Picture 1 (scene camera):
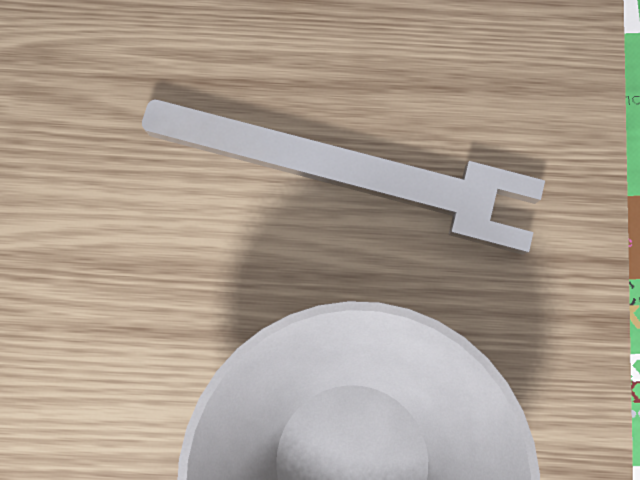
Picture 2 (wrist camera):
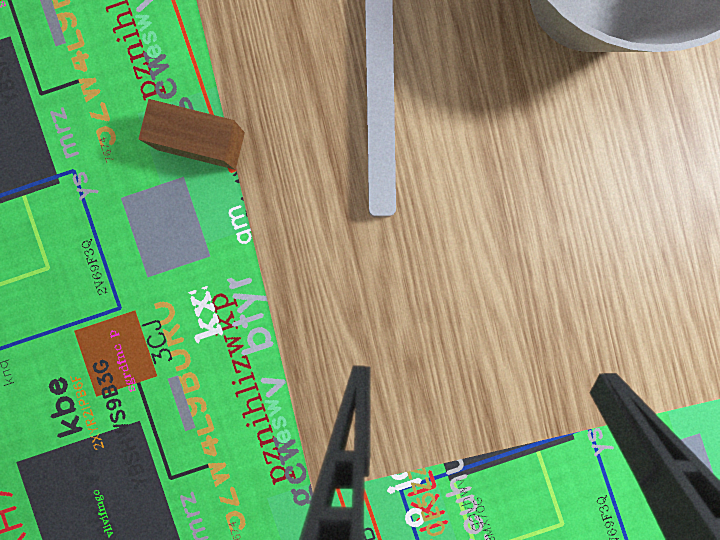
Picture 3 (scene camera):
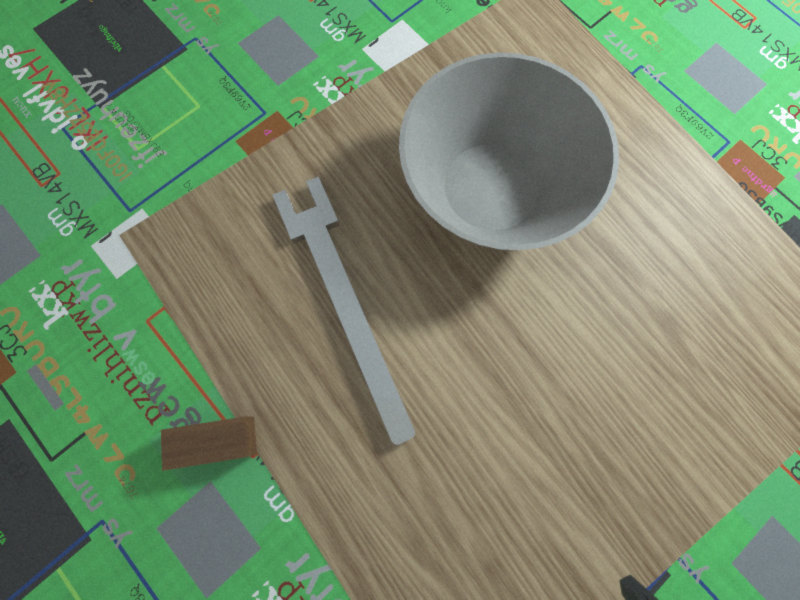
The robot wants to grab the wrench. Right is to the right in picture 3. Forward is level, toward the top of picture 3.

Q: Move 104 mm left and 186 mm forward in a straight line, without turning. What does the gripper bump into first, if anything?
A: Nothing
